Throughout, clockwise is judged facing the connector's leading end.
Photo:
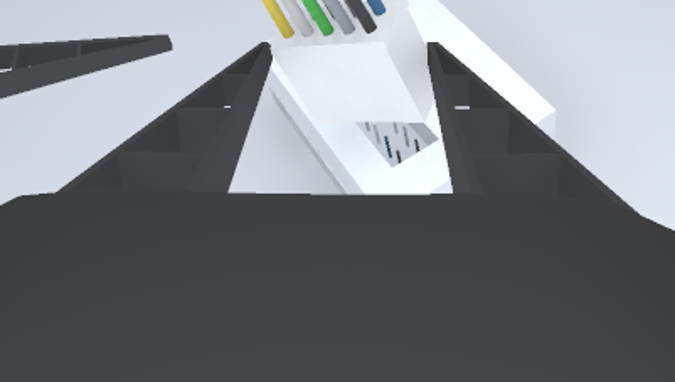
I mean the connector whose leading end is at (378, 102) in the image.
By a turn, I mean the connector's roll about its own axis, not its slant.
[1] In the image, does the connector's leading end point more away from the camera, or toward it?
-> Away
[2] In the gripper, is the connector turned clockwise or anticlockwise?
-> Anticlockwise
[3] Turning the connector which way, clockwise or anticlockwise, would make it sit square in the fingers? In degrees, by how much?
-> Clockwise, 23.0 degrees
